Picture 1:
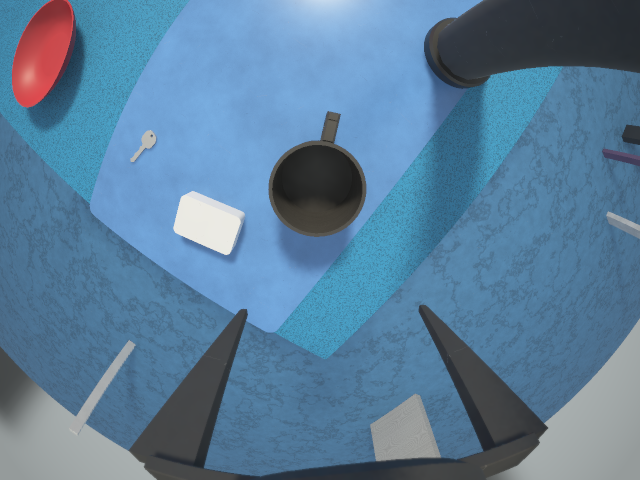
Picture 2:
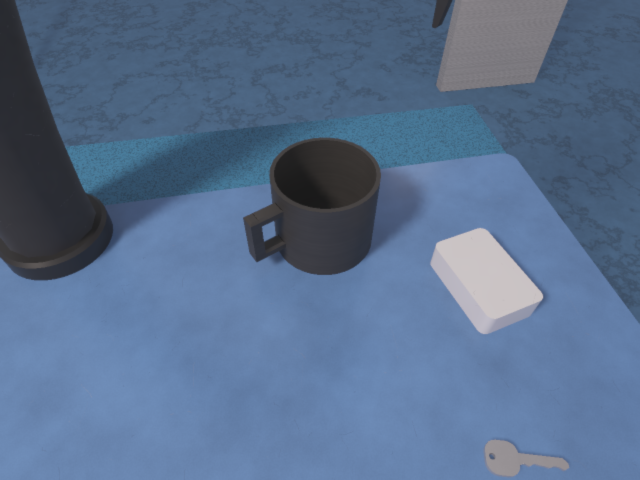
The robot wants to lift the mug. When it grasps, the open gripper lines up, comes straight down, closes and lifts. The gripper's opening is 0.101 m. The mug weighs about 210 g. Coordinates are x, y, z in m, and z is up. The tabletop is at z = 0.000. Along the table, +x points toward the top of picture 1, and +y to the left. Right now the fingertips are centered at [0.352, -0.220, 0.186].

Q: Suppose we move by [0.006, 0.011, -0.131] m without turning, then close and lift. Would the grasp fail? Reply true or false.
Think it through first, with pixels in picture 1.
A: Open fingertips: [264, 228] and [365, 227]
Their height above the table: 0.055 m
Way in: clear.
The fingers overlap it by 0.022 m from their tips.
They only catch its edge, so the first finger pushes it aside.
Answer: true

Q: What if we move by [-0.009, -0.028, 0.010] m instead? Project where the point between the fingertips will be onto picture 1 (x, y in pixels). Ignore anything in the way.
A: [383, 332]

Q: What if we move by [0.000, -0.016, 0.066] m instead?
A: [385, 406]

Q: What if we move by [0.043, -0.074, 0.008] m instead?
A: [473, 245]

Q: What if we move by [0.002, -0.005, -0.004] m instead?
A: [343, 304]
